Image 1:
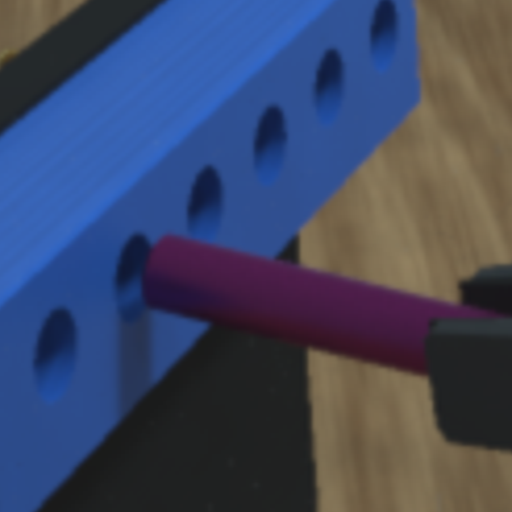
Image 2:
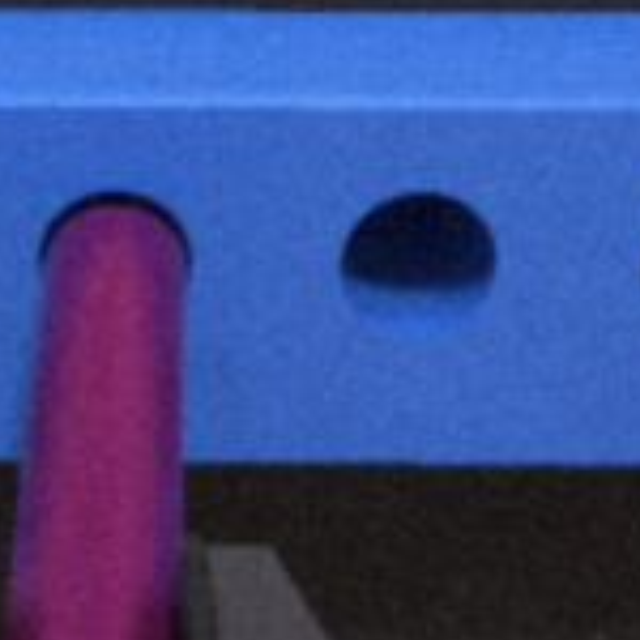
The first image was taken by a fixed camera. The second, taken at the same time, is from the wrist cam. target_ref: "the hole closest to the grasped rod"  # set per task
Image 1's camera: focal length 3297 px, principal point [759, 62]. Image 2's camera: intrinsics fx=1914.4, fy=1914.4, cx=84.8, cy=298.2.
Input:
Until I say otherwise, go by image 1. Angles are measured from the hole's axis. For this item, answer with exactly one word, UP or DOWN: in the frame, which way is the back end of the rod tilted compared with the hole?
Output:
DOWN

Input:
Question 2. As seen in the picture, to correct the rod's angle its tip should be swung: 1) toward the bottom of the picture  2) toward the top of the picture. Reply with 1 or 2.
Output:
1

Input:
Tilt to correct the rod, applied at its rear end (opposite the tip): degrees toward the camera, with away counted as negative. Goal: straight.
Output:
2°

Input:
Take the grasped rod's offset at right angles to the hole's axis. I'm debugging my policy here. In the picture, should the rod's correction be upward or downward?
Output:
Downward

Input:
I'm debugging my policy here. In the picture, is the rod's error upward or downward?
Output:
Upward

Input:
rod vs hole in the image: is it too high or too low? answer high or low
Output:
high

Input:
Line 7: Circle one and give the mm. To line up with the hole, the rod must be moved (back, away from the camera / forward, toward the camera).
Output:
Back, away from the camera, 1 mm

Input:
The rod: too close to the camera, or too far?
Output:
Too close

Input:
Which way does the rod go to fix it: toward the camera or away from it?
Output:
Away from the camera, 1 mm.
